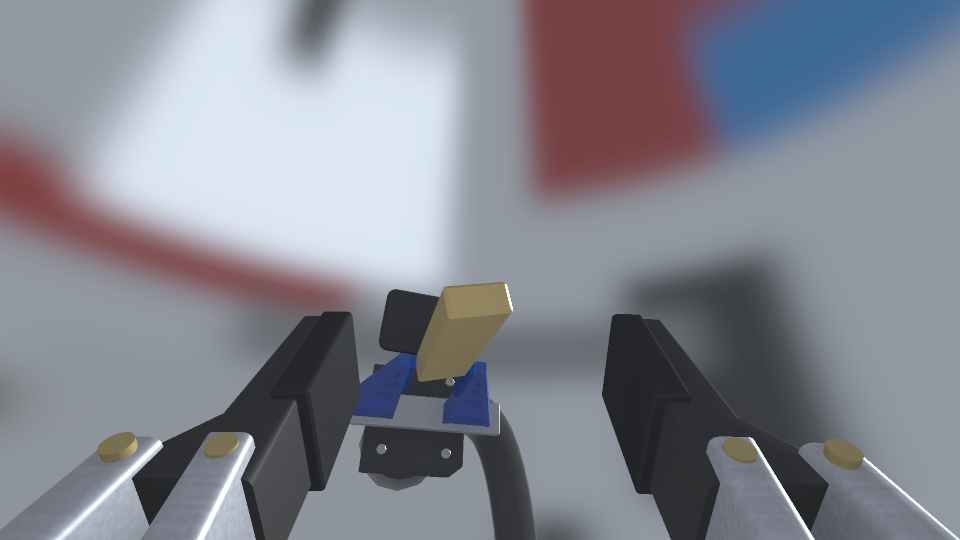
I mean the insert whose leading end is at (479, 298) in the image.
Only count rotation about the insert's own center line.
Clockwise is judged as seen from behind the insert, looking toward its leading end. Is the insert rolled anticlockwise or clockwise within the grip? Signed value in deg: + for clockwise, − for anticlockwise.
14
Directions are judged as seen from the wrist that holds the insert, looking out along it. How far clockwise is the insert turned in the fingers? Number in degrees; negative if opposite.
14
